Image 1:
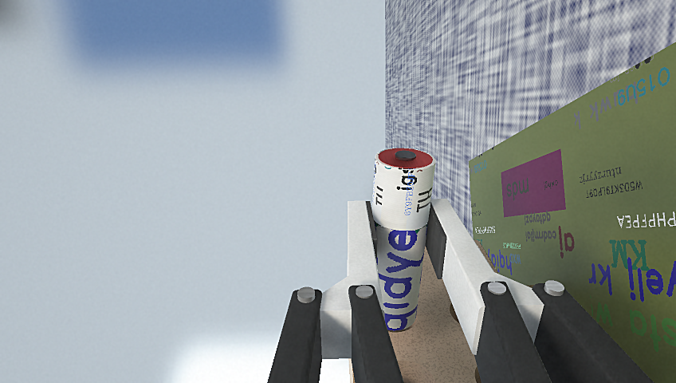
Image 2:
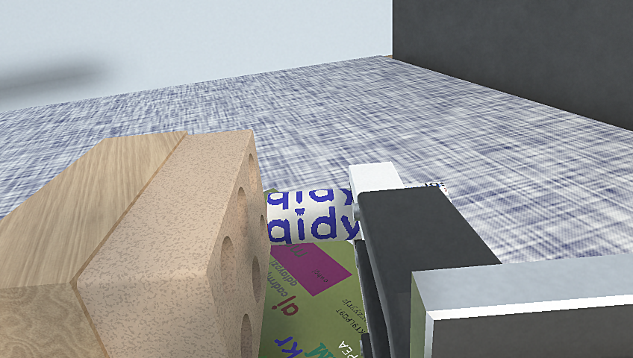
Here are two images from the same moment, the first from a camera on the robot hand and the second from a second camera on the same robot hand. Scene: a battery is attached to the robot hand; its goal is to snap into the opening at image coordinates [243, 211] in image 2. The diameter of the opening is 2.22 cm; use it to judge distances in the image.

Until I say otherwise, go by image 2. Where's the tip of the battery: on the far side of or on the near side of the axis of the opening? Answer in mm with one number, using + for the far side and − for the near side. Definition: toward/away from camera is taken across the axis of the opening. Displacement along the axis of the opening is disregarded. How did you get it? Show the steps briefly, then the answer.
Image 2: leading end at [269, 219], opening at [243, 211]
Image 1: leading end at [390, 313], opening at [393, 314]
Let g be the gap along the axis, d the offset away from image 2's camera, and s the offset downward in image 2
s ≈ 4.0 mm
In image 2 it looks 10.2 mm out along the axis: 0.98 g + 0.2 d = 10.2
In image 1 it looks 0.6 mm out along the axis: 0.74 g + 0.62 d - 0.24 s = 0.6
Solving: g = 13.1 mm, d = -13.1 mm
Answer: -13.1
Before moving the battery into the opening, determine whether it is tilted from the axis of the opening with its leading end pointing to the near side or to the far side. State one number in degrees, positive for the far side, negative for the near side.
-1
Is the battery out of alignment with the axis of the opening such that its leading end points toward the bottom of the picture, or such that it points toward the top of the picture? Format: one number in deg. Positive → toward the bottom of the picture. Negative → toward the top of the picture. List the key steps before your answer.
Leading end at [269, 219]
30 mm back along its center line: [344, 214]
If it were straight, that would be at [343, 212]
The difference has a component of 2.0 px toward the bottom of the picture
At about 2.49 px/mm, that's 2.0 / 2.49 = 0.8 mm
Its tail end leans asin(0.8 / 30) = 2° that way, so its leading end points toward the top of the picture
Answer: -2
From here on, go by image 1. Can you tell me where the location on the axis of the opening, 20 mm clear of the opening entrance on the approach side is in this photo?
[395, 279]
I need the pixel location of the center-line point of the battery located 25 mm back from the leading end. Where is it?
[395, 263]
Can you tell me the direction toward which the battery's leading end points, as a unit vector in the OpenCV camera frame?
[-0.02, 0.90, 0.44]
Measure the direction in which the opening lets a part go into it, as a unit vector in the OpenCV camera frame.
[0.02, 0.90, 0.44]
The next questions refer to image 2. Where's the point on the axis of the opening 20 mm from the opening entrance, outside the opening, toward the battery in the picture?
[288, 207]
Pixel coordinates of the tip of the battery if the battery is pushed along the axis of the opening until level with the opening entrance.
[237, 222]
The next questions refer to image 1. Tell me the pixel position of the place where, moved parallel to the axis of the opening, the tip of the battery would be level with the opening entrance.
[389, 336]
